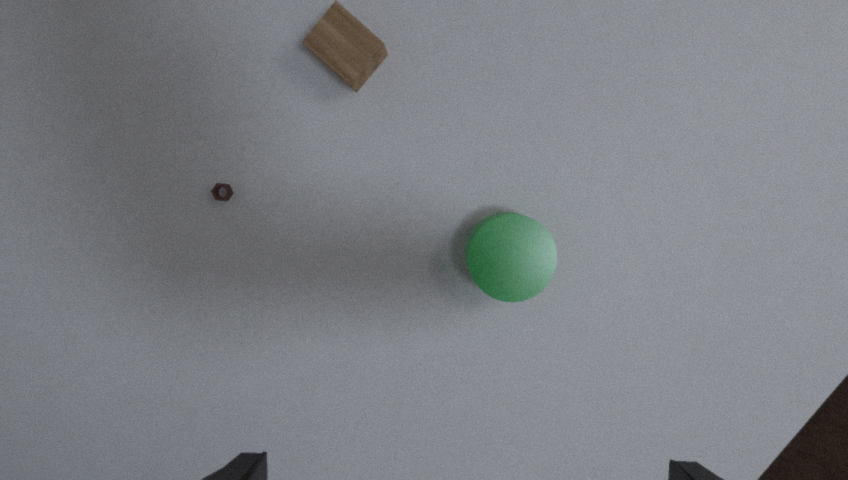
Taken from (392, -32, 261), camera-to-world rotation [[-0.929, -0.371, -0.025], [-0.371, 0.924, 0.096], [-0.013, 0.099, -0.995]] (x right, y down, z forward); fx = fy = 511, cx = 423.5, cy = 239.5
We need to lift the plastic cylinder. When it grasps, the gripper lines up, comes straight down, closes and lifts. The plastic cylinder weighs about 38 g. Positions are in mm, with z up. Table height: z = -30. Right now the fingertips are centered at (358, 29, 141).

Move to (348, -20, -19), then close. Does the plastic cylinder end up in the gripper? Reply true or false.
true

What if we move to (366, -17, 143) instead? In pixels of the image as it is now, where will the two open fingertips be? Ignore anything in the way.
(299, 285) and (722, 291)

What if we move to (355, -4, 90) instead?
(357, 304) and (647, 309)
